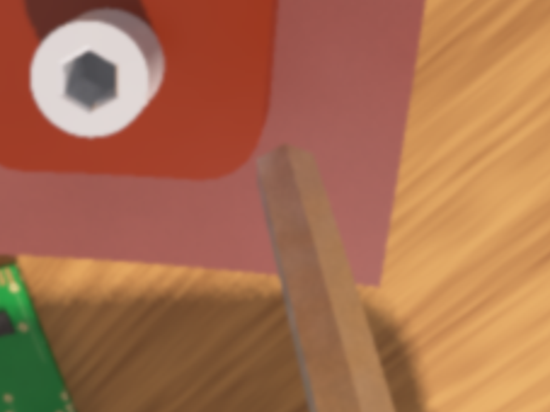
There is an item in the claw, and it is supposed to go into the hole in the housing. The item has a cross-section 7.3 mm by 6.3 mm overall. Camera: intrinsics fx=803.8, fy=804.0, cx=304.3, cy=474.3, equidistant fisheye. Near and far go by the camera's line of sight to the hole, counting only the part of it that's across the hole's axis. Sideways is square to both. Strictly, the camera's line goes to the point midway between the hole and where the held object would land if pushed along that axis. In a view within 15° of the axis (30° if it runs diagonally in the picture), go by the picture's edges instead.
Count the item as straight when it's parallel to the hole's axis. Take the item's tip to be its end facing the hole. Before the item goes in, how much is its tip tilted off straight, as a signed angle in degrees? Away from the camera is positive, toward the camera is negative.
-5°
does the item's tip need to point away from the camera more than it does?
yes
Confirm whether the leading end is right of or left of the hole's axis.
Right
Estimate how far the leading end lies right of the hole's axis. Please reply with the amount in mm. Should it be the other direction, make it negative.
25.6
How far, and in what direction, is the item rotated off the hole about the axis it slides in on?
5 degrees counterclockwise
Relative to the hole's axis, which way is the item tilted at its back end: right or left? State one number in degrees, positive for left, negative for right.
-20
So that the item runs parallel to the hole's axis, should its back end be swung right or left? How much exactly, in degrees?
20° left
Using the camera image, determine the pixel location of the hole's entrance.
(88, 79)
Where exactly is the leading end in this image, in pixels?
(284, 167)
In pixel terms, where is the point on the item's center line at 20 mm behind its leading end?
(317, 288)
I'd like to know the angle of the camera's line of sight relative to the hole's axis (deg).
23
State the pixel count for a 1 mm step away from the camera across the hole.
7.3
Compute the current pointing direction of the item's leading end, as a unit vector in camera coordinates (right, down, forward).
[-0.18, -0.84, 0.52]
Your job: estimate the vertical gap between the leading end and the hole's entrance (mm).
11.8
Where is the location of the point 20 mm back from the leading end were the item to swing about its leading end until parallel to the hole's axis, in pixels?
(266, 242)
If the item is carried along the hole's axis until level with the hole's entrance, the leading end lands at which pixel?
(291, 135)
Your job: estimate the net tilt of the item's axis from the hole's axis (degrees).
21
